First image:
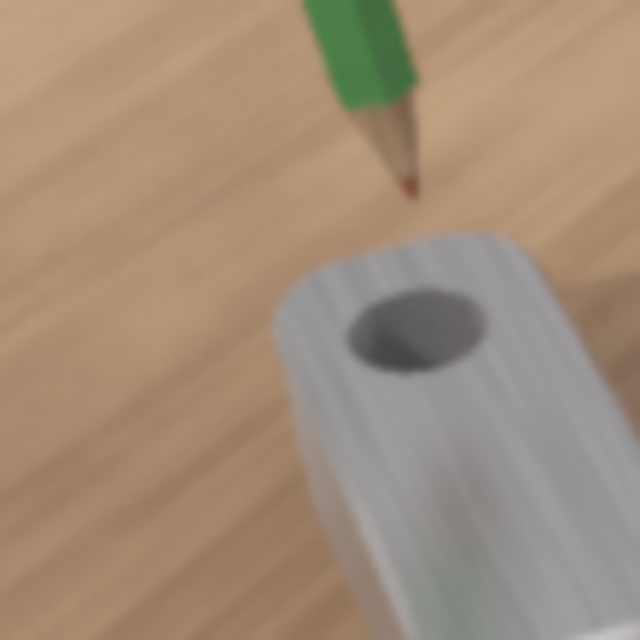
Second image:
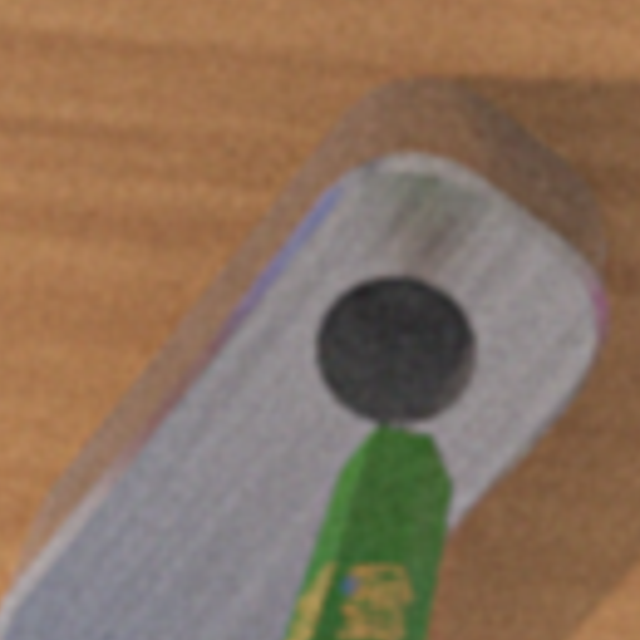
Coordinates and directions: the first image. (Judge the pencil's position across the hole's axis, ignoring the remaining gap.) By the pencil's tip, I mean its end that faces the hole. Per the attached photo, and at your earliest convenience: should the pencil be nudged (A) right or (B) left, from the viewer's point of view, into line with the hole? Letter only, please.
B

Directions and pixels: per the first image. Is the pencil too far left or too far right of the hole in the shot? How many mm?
Right, 2.0 mm

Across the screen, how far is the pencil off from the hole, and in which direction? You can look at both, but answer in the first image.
2.0 mm to the right

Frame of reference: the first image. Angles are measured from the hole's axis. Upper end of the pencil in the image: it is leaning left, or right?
left

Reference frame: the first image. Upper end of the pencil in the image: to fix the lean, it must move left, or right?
right

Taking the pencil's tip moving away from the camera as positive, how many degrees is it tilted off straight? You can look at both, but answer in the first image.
-4.9°
